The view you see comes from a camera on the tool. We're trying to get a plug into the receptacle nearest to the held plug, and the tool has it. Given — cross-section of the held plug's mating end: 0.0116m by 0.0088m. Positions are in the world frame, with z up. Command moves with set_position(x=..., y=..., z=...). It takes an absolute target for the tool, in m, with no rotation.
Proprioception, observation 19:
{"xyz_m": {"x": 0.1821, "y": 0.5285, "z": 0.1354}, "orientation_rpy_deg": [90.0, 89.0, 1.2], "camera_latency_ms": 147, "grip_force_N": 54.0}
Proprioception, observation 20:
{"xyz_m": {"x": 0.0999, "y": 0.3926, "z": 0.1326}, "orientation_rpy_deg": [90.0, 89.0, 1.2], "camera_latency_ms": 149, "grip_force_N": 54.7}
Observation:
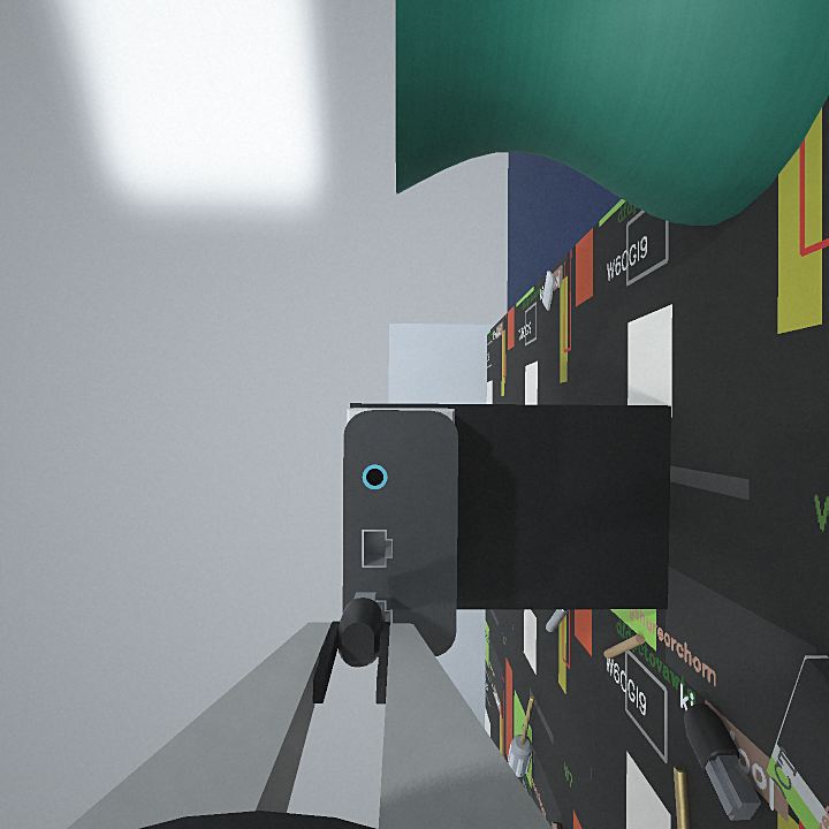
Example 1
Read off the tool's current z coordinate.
0.1326
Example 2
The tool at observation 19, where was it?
{"x": 0.1821, "y": 0.5285, "z": 0.1354}
